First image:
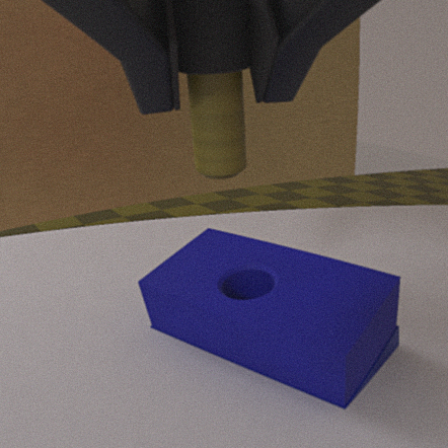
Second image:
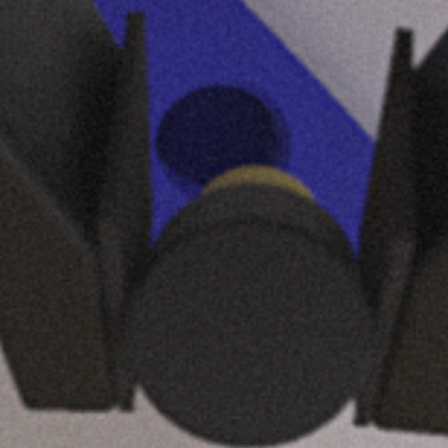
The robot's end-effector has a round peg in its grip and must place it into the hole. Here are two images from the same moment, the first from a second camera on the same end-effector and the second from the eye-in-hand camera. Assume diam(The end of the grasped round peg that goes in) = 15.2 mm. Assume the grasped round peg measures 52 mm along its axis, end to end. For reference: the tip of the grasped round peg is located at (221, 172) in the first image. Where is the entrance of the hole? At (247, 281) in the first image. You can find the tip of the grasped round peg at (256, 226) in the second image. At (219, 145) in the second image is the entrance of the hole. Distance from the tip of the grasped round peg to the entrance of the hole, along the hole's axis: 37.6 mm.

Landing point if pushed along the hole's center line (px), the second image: (232, 174)
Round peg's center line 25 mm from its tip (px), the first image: (215, 90)
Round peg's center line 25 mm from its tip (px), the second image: (253, 269)
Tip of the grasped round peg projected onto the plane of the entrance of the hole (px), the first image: (239, 275)
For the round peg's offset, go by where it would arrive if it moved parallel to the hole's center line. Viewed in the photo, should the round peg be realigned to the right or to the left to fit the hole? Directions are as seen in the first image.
Right
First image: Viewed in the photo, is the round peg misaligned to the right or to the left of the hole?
Left
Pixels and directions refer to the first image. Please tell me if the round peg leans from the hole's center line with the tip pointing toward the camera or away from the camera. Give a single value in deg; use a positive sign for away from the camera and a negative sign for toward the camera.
1
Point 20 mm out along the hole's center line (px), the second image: (229, 167)
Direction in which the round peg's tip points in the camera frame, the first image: [0.07, 0.77, 0.63]
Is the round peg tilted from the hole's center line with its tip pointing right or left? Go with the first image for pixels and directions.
Left
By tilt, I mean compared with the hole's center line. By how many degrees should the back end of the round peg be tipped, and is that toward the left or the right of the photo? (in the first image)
6°, toward the left.
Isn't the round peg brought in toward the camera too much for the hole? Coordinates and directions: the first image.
No
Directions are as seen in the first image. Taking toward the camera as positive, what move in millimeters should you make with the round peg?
4.1 mm
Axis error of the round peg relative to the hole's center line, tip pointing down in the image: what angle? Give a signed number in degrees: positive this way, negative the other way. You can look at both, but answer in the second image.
1
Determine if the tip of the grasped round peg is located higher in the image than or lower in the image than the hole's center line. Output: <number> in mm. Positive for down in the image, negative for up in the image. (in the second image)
4.3
